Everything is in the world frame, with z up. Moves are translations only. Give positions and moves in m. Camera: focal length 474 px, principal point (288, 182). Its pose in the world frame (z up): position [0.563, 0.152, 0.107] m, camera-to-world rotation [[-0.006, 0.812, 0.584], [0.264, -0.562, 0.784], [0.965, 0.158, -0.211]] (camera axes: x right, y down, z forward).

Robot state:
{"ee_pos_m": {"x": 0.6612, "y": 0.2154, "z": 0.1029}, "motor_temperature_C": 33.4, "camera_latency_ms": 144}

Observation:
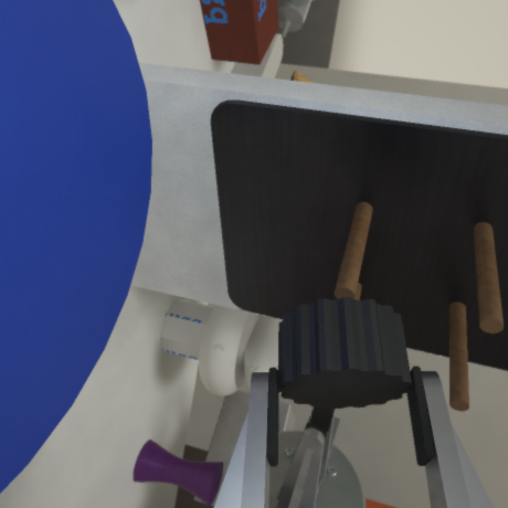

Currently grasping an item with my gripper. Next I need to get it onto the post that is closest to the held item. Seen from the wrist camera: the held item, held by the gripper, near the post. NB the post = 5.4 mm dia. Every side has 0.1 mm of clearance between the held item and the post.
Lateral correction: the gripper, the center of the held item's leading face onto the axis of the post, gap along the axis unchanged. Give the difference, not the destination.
{"x": 0.0012, "y": 0.0000, "z": -0.0006}
